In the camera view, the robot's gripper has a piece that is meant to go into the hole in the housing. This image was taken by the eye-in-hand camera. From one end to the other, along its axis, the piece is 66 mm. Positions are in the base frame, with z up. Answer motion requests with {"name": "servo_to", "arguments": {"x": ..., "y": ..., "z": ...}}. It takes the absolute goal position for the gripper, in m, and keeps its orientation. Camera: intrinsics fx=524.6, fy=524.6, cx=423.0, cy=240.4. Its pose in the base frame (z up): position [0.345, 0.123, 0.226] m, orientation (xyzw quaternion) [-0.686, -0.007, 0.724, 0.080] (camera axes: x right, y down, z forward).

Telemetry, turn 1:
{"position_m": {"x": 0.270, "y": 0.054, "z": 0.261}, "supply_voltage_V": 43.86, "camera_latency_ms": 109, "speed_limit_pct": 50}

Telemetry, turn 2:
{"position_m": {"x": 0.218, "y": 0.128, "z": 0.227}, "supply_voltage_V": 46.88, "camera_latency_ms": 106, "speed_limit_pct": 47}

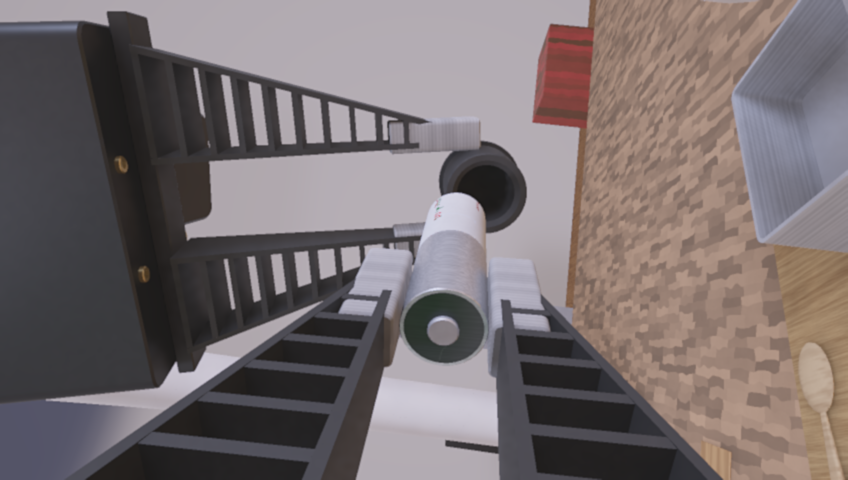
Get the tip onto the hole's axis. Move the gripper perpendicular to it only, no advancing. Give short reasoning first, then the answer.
Now at {"x": 0.218, "y": 0.128, "z": 0.227}
Move by {"x": 0.002, "y": 0.007, "z": -0.010}
x: 0.218 + 0.002 = 0.220
y: 0.128 + 0.007 = 0.135
z: 0.227 - 0.010 = 0.217
=> {"name": "servo_to", "arguments": {"x": 0.220, "y": 0.135, "z": 0.217}}
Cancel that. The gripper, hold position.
{"name": "servo_to", "arguments": {"x": 0.218, "y": 0.128, "z": 0.227}}
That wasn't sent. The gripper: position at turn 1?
{"x": 0.270, "y": 0.054, "z": 0.261}
